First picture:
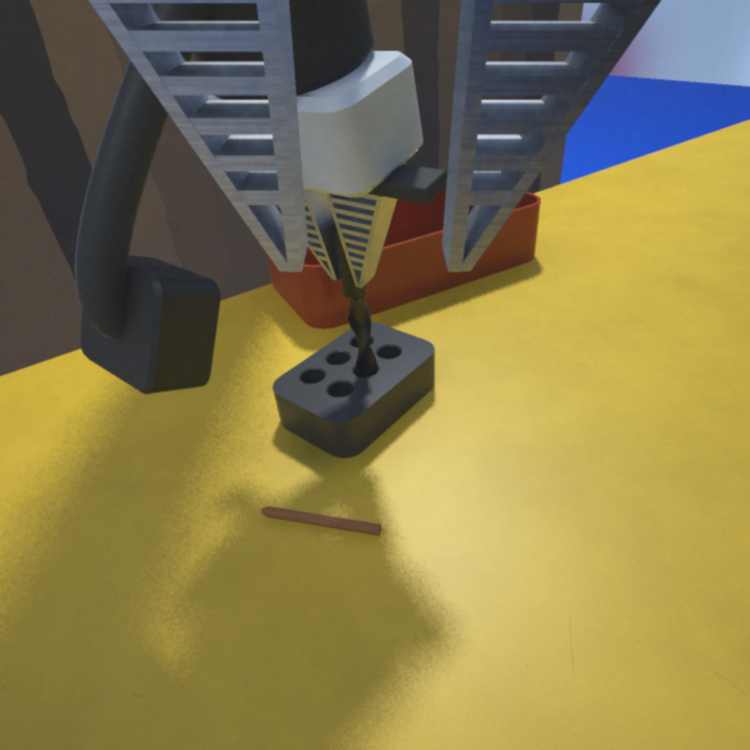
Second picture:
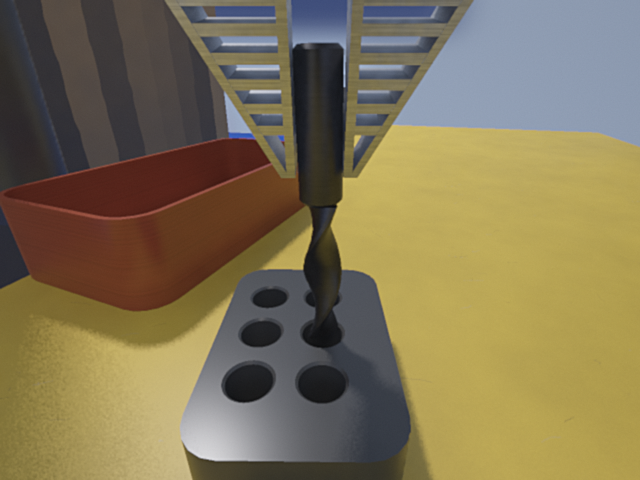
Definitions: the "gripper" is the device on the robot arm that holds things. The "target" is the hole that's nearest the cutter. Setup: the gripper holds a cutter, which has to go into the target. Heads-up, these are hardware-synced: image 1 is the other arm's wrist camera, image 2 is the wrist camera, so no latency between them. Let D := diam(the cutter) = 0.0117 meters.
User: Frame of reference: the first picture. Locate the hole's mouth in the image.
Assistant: (365,369)
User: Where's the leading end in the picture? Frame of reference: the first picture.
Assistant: (366,368)
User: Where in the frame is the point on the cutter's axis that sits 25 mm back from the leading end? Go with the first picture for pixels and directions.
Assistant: (360,329)
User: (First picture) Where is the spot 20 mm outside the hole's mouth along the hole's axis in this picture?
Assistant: (362,337)
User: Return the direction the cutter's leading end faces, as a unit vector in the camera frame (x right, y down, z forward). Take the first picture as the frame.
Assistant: [0.11, 0.79, 0.60]
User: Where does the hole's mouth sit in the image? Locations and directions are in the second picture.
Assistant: (322,332)
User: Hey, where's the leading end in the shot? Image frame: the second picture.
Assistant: (323,330)
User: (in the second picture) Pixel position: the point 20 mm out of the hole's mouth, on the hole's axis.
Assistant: (322,280)
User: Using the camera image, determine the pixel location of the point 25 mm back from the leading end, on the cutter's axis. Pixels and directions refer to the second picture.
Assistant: (322,265)
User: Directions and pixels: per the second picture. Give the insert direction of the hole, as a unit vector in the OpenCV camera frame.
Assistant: [0.00, 0.90, 0.44]
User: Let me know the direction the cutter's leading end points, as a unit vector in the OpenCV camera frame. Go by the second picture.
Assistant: [0.02, 0.88, 0.47]
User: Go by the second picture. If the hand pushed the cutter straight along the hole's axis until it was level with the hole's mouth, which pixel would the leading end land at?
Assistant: (323,331)
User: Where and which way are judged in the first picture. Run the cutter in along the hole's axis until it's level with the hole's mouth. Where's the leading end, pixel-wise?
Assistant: (366,368)
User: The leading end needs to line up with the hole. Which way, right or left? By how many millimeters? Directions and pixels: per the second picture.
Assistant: 0.4 mm left
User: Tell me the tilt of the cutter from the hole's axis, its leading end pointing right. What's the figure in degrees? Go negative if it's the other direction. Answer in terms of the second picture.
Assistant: +1
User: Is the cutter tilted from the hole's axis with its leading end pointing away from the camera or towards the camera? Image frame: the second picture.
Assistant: Away
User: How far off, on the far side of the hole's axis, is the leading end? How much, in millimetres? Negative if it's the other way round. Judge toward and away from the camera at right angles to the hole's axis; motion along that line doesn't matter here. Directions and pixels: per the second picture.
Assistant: +0.6
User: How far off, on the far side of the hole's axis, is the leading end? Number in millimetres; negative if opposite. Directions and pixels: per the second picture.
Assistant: +0.6
